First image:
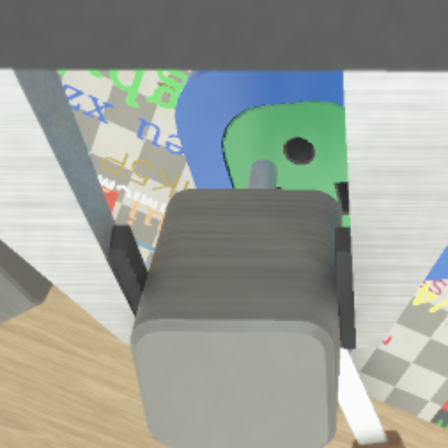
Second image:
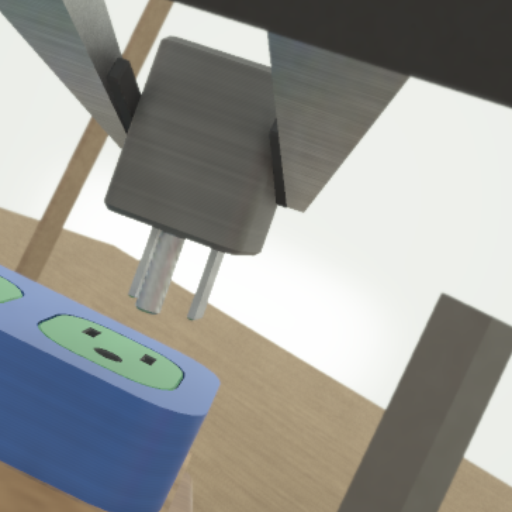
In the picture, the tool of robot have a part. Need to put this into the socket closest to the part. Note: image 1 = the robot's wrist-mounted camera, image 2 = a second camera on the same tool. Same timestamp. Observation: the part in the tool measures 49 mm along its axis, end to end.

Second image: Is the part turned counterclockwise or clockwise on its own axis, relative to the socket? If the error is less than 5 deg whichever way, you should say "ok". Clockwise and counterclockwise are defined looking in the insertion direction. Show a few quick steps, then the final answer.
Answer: Across its leading end, its midline runs from (123, 296) to (190, 322)
Matched to the socket, that would run from (121, 297) to (191, 321)
So it's rolled about 10° clockwise
Answer: Clockwise
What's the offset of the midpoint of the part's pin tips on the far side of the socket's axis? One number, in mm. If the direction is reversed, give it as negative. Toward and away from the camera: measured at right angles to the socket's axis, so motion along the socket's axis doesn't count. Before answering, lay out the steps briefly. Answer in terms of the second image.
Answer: The second image: leading end at (156, 309), socket at (114, 349)
The first image: leading end at (266, 198), socket at (305, 178)
Let g be the gap along the axis, d the offset away from the second image's camera, and s the offset to the right in the second image
s ≈ 3.9 mm
In the second image it looks 10.1 mm out along the axis: 0.97 g + 0.22 d = 10.1
In the first image it looks 5.4 mm out along the axis: 0.58 g + 0.69 d + 0.43 s = 5.4
Solving: g = 11.4 mm, d = -4.1 mm
Answer: -4.1
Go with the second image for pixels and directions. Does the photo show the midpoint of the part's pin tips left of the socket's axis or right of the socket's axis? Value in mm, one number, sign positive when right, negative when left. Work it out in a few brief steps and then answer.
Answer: Leading end at (156, 309), socket at (114, 349)
Gap along the axis ≈ 11.3 mm
Pushed straight in, it lands at (130, 362)
Its miss has a component of 20.0 px right
Scale that way ≈ 5.19 px/mm
Offset = 20.0 / 5.19 = 3.9 mm
Answer: 3.9
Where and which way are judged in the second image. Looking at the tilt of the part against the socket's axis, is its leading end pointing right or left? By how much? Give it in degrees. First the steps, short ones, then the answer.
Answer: Leading end at (156, 309)
30 mm back along its center line: (209, 161)
If it were straight, that would be at (225, 168)
The difference has a component of 17.4 px left
At about 5.21 px/mm, that's 17.4 / 5.21 = 3.3 mm
Its back end leans asin(3.3 / 30) = 6° that way, so its leading end points right
Answer: Right, 6 deg
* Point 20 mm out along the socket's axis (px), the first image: (286, 244)
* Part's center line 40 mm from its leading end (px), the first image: (242, 350)
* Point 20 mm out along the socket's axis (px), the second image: (159, 257)
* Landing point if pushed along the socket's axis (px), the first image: (278, 162)
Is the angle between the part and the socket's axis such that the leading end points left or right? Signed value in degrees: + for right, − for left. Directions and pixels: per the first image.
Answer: -6
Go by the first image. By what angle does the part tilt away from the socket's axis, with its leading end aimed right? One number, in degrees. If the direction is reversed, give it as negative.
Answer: -6
